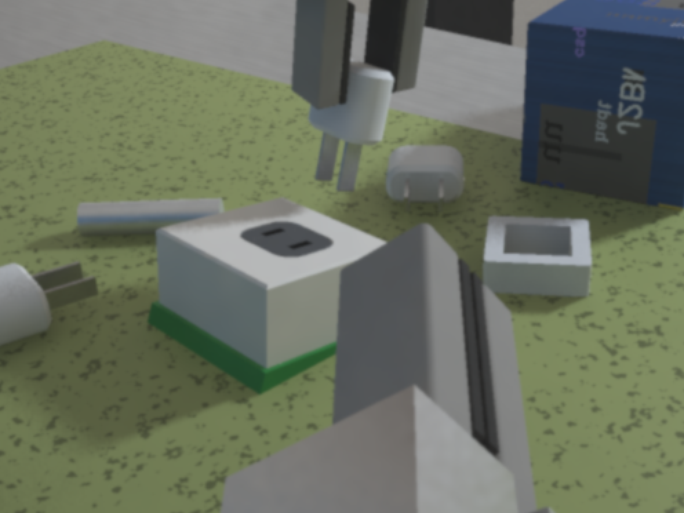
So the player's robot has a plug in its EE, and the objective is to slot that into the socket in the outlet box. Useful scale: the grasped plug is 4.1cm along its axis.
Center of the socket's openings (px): (286, 238)
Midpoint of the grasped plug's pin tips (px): (333, 186)
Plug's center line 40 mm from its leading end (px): (356, 67)
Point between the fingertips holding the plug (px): (354, 89)
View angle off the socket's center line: 68 degrees
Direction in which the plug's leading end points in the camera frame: [-0.20, 0.93, 0.31]
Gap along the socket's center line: 2.8 mm
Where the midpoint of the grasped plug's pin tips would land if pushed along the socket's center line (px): (333, 193)
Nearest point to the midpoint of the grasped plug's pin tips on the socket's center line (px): (286, 229)

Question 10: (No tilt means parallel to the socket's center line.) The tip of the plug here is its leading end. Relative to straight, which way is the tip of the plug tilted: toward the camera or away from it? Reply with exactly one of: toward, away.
toward

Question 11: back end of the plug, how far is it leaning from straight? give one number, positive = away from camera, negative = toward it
+6°

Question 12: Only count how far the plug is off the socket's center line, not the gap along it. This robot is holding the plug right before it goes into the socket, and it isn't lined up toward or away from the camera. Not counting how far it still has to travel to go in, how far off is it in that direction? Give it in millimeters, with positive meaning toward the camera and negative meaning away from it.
-41.5 mm

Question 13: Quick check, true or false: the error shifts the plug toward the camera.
False

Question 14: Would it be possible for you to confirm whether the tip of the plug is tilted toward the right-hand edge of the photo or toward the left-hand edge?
It is tilted toward the left-hand edge.

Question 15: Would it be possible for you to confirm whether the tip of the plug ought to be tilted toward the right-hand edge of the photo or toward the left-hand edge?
It ought to be tilted toward the right-hand edge.

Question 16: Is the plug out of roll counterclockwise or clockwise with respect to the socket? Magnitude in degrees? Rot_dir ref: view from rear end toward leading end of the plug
Clockwise, 7 degrees
